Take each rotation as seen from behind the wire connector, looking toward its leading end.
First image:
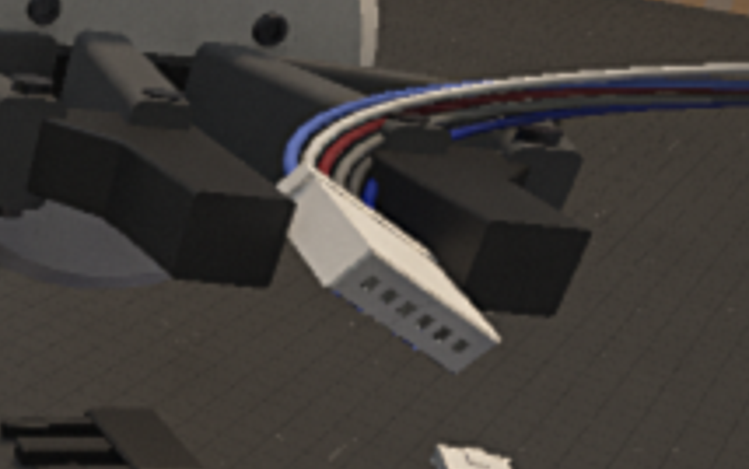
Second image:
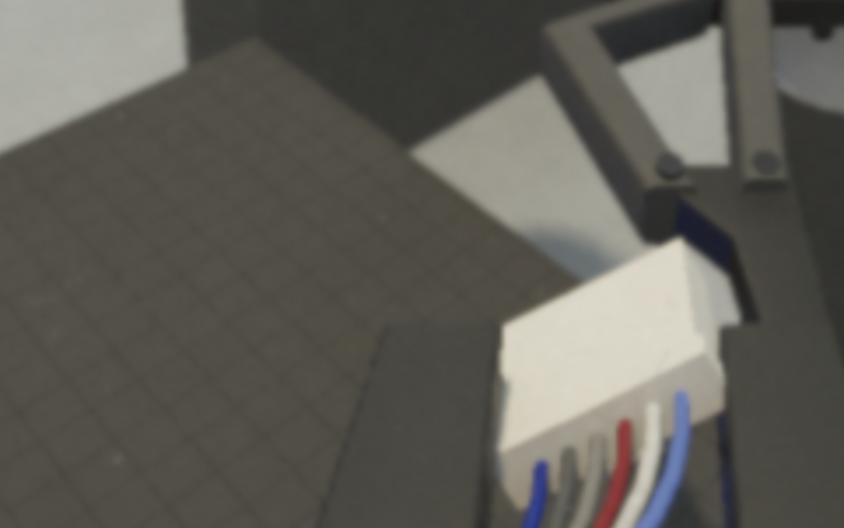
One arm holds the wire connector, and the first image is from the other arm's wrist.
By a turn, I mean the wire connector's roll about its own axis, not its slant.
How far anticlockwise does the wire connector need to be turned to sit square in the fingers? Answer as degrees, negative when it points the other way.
-28.4

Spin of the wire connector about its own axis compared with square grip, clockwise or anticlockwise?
Anticlockwise
